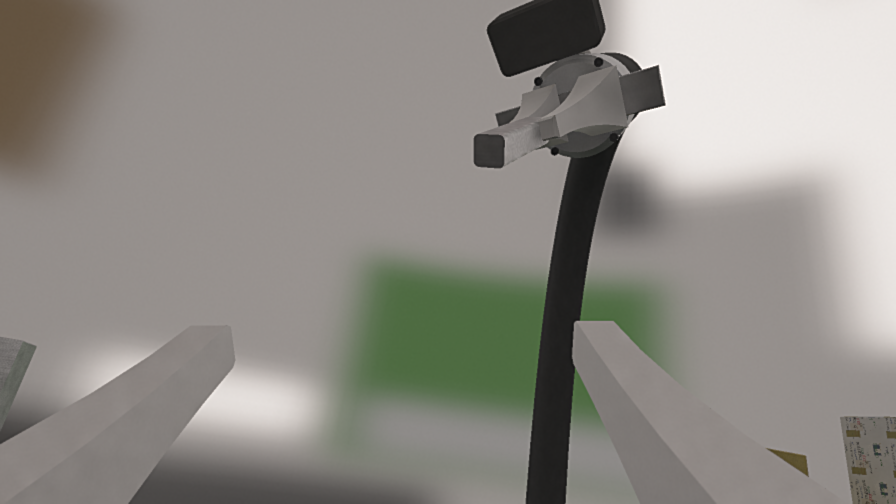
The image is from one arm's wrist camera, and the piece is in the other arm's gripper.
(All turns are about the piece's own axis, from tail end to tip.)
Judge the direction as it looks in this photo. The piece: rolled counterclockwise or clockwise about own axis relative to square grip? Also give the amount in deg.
clockwise, 16 degrees

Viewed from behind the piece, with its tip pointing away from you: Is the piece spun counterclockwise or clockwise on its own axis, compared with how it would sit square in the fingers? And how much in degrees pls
counterclockwise, 16 degrees

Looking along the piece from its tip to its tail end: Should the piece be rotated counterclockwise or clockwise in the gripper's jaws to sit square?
counterclockwise
